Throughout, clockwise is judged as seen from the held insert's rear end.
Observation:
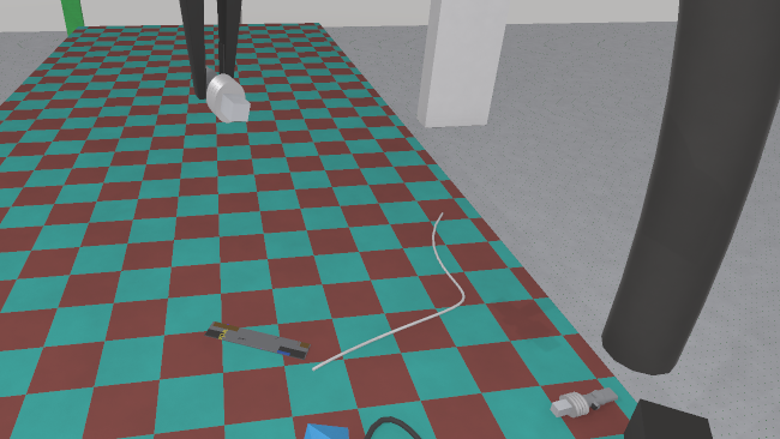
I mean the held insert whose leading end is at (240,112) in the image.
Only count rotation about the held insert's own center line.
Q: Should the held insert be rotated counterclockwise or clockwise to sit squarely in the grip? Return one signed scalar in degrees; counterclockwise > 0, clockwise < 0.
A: -9.3

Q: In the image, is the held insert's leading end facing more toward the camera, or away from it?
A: toward

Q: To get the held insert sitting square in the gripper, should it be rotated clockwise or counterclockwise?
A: clockwise
